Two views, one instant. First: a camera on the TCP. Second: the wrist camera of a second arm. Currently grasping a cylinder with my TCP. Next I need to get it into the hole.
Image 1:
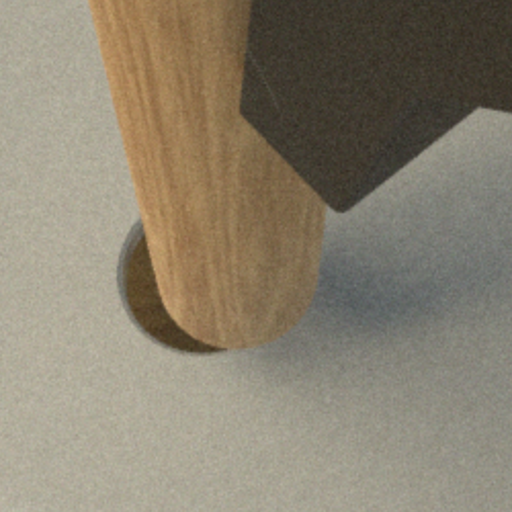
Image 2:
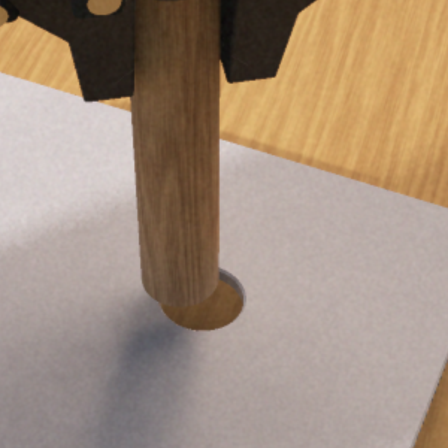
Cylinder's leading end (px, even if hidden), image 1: (237, 273)
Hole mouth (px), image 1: (204, 270)
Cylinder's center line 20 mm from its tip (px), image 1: (232, 190)
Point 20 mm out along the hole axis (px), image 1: (175, 192)
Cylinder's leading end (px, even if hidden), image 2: (180, 278)
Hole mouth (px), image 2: (201, 297)
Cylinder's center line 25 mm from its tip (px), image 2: (177, 184)
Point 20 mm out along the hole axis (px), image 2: (205, 220)
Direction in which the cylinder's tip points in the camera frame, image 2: [0.07, 0.68, 0.73]
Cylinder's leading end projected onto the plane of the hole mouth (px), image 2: (179, 304)
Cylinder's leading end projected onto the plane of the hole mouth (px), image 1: (244, 297)

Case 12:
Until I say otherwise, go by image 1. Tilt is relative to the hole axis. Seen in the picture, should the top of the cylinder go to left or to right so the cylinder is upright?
left

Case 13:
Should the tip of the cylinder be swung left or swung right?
It should be swung right.

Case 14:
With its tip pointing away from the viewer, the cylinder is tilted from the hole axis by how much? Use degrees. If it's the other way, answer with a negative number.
1.6

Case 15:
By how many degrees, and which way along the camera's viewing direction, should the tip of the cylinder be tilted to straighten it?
1.6° toward the camera

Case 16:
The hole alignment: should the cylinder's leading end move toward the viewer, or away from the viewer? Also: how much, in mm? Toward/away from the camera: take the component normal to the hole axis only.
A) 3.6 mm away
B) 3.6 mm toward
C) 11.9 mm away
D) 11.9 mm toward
A

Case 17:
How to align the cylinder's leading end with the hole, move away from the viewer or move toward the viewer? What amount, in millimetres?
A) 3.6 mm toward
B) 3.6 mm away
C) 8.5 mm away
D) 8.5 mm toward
B

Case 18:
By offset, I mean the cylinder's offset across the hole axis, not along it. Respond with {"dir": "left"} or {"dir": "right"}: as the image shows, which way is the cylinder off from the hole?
{"dir": "right"}

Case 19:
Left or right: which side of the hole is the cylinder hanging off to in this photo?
right

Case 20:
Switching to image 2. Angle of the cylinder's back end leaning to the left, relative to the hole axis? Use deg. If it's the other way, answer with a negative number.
2.2
